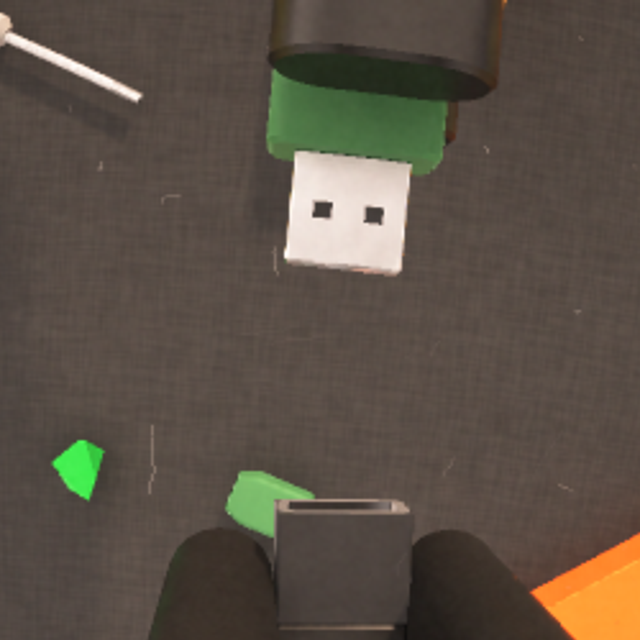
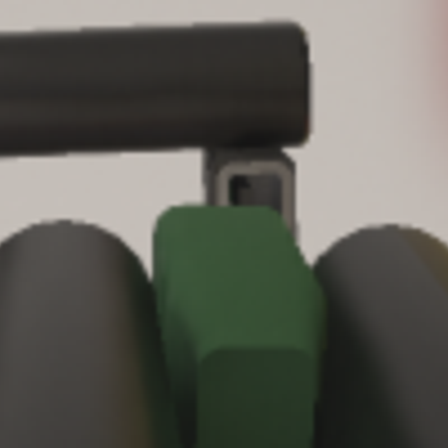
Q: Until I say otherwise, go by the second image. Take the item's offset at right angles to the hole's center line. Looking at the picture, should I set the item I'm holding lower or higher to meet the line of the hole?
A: lower
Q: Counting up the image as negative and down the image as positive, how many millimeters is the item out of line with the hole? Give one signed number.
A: -0.9 mm
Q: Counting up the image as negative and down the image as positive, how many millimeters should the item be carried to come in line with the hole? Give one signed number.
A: +0.9 mm
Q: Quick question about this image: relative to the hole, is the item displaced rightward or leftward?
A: It's displaced leftward.
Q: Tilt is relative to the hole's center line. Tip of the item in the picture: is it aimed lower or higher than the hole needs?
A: higher
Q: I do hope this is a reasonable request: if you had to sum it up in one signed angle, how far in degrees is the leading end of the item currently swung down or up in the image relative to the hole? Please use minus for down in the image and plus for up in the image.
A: +5°
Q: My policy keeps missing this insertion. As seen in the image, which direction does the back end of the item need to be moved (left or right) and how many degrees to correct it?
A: Left, 2 degrees
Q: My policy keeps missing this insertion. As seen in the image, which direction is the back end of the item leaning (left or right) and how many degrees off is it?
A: Right, 2 degrees
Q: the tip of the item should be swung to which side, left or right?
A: right
